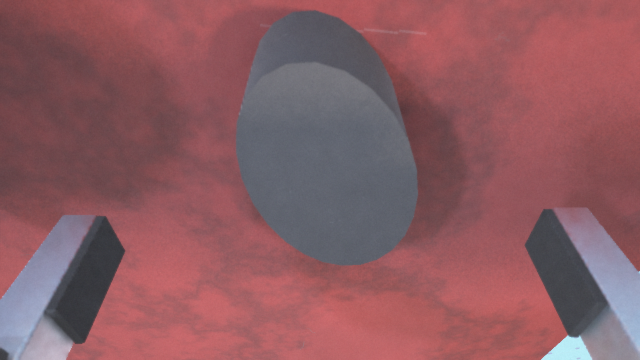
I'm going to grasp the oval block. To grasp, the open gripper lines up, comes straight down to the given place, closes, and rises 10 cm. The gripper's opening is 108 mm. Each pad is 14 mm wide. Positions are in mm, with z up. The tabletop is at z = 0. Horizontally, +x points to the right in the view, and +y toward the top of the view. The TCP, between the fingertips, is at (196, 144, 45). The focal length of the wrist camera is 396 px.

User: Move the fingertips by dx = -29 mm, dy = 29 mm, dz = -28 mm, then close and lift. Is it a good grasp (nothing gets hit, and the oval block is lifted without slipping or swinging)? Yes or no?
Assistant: No
